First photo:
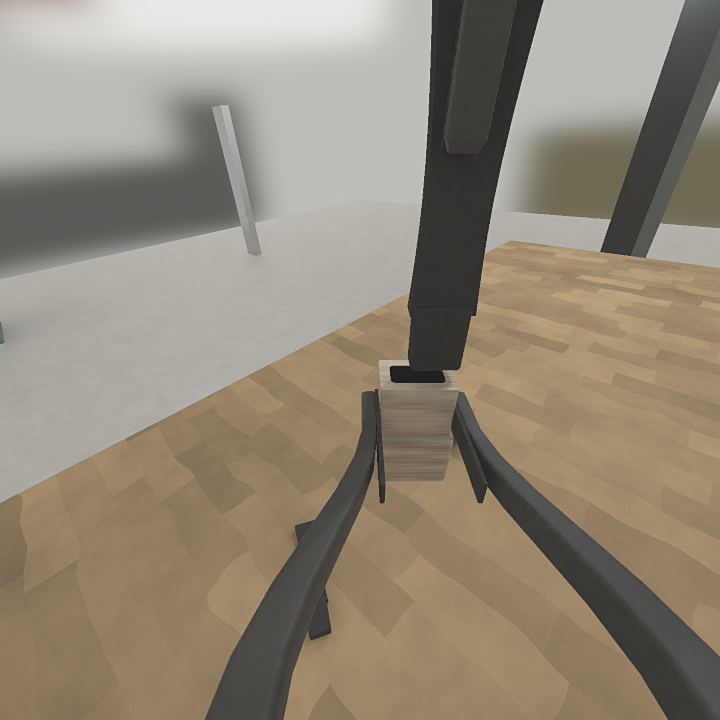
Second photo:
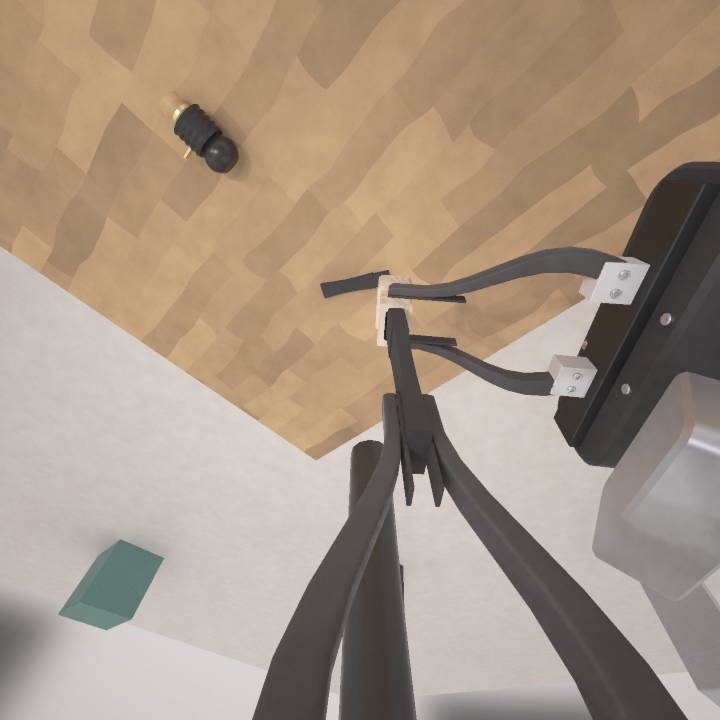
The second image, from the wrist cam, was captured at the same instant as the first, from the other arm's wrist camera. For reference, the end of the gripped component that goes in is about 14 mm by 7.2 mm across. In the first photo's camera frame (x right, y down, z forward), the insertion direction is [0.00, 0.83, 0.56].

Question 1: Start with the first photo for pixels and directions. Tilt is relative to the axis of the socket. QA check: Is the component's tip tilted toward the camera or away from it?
The tip is tilted 4° away from the camera.

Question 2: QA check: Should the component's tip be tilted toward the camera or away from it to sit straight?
The tip should be tilted 4° toward the camera.

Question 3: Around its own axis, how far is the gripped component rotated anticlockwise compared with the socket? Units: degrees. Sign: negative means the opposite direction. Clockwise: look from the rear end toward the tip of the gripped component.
0

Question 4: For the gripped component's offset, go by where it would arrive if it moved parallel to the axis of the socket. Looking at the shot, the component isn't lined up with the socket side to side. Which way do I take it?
Left

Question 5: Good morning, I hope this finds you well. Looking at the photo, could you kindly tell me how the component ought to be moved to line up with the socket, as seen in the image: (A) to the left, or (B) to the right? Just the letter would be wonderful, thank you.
A

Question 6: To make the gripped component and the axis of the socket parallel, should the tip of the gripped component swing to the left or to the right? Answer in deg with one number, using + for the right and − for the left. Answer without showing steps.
0

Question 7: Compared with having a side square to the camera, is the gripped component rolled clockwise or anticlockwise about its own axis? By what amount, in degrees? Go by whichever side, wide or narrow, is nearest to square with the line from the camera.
15° anticlockwise

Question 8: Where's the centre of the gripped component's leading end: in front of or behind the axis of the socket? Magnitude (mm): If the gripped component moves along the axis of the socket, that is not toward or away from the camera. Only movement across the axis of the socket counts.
1.0 mm behind

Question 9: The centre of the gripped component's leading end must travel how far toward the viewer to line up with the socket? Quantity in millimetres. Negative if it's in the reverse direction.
1.0
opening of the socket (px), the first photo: (416, 373)
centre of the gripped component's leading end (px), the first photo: (433, 363)
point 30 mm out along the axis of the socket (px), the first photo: (428, 273)
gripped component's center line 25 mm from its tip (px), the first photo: (445, 281)
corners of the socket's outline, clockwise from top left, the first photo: (388, 365), (440, 365), (446, 383), (391, 383)
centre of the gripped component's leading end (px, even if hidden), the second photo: (394, 321)
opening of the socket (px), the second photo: (393, 326)
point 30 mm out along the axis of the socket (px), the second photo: (394, 360)
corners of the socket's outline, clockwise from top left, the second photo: (385, 310), (405, 311), (401, 341), (383, 340)
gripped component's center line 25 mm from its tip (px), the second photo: (399, 350)
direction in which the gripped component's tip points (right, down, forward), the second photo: [0.01, -0.55, 0.84]
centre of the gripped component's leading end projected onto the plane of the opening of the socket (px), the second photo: (394, 318)
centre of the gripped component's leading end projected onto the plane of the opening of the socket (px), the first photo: (431, 373)

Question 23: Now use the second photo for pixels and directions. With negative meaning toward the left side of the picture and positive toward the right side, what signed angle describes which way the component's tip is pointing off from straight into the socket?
-4°
